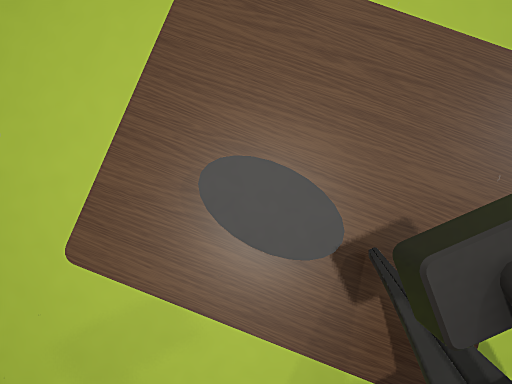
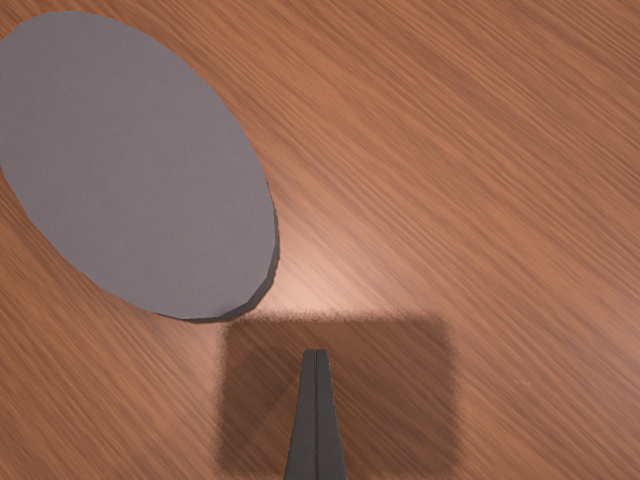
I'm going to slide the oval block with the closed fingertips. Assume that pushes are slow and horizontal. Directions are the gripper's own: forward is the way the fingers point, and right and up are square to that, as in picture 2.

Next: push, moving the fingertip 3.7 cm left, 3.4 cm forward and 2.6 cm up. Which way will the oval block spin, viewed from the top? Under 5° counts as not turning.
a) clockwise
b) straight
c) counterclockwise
b

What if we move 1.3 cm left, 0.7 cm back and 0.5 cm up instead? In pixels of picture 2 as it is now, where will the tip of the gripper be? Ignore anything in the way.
[265, 368]

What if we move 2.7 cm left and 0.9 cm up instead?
[216, 336]

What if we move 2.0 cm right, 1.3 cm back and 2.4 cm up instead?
[404, 341]

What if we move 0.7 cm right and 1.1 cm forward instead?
[339, 327]
